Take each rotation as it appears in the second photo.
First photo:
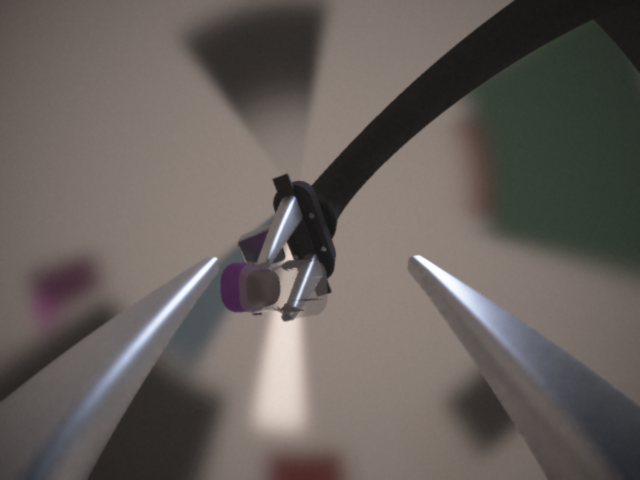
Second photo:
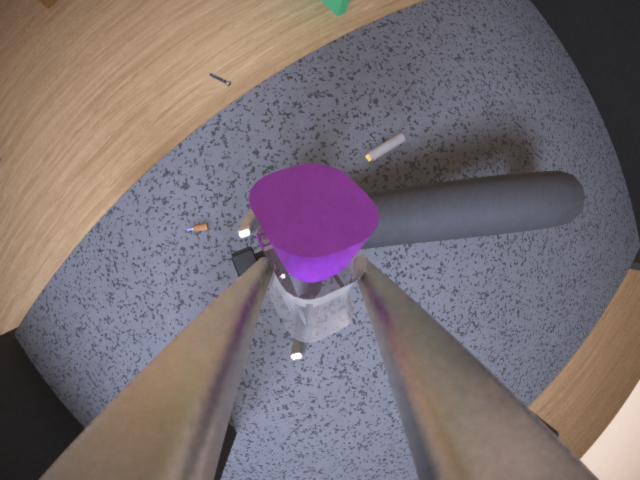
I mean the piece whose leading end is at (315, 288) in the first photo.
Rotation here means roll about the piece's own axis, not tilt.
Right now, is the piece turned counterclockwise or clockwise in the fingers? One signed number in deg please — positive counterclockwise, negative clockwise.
27.7
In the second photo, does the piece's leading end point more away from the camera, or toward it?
Away
